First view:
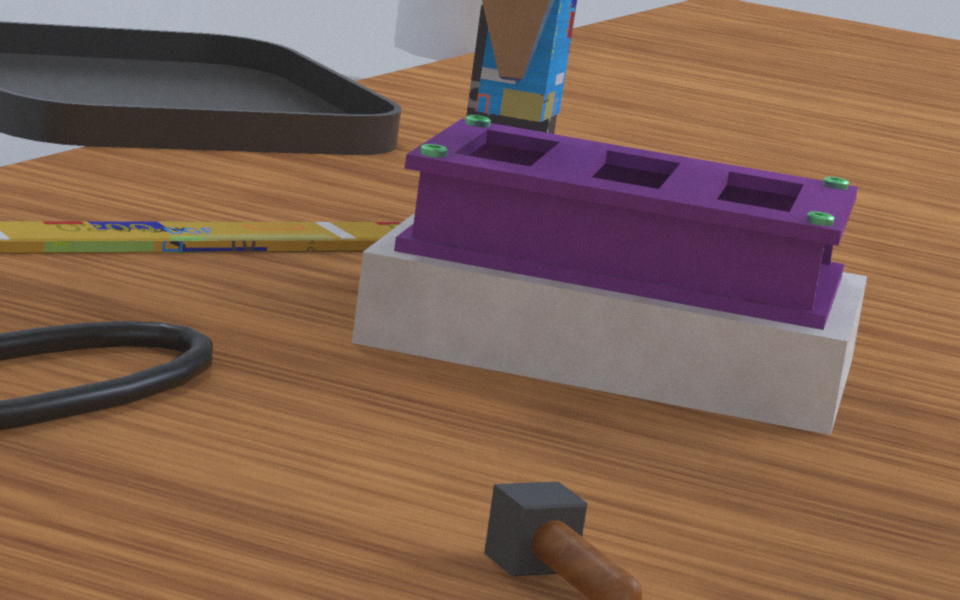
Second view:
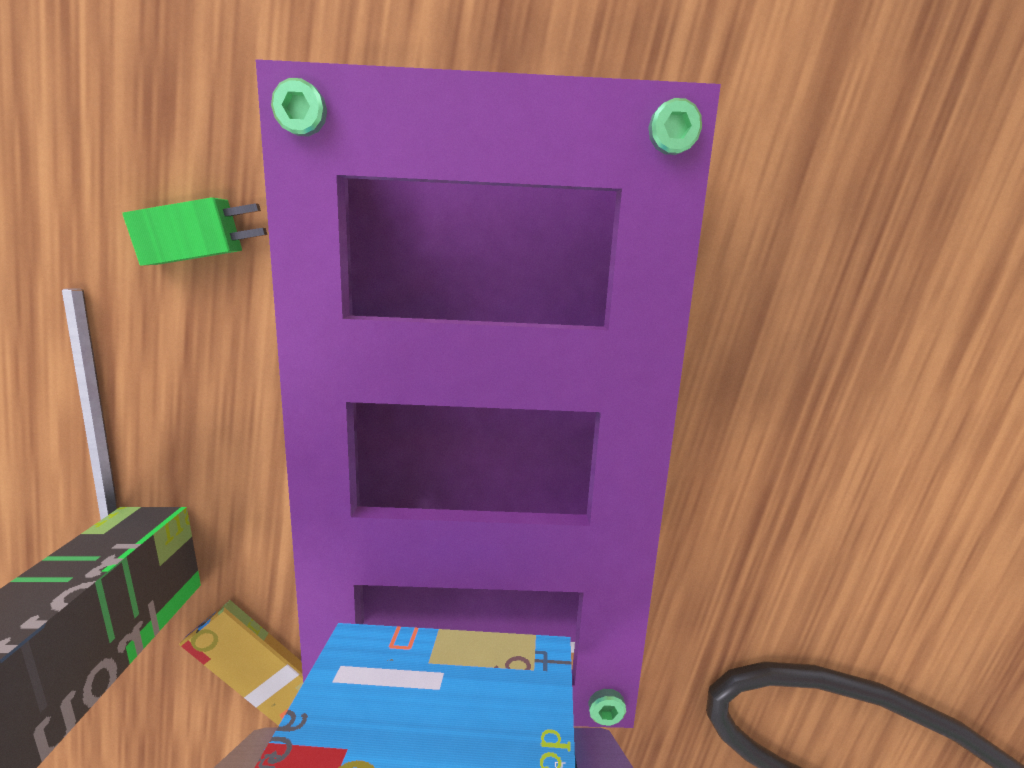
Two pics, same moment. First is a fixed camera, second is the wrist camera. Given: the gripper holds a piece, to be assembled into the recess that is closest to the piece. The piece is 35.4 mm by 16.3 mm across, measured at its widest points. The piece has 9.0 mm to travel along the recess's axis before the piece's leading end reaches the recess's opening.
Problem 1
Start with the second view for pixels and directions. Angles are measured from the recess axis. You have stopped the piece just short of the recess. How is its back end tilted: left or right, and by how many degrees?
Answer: Left, 5°
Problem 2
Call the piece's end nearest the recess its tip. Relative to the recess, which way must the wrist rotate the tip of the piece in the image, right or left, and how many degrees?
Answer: Left, 5 degrees
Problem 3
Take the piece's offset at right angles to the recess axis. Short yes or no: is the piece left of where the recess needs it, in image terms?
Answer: Yes
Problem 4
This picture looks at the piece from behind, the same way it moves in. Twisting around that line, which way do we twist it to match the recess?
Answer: Clockwise.
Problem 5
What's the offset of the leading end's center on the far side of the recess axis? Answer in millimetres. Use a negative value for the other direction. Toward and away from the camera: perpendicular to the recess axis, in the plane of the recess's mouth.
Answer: -1
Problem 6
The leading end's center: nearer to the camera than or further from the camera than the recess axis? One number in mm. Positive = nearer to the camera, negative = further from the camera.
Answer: 1
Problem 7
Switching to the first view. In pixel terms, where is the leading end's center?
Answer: (518, 112)
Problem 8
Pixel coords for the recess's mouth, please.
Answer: (508, 147)
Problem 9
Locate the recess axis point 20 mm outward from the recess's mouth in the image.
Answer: (519, 69)
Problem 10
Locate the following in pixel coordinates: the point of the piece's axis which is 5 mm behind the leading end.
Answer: (521, 92)
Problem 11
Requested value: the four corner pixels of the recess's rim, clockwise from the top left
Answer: (453, 153), (487, 129), (559, 142), (530, 166)
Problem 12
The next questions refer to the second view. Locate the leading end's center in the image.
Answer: (453, 673)
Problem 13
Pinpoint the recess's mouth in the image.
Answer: (467, 636)
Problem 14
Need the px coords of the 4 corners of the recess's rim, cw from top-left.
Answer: (353, 584), (583, 592), (574, 685), (357, 679)
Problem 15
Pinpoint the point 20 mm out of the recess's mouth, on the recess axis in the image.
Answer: (456, 746)
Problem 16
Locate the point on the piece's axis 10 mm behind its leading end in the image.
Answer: (439, 732)
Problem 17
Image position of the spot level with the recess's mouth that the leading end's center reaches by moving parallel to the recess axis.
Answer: (459, 631)
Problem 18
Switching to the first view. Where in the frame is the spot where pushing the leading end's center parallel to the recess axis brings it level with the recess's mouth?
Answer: (513, 147)
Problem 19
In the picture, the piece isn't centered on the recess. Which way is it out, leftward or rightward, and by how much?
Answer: Rightward, 1 mm
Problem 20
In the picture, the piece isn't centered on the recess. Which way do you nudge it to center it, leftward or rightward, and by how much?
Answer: Leftward, 1 mm
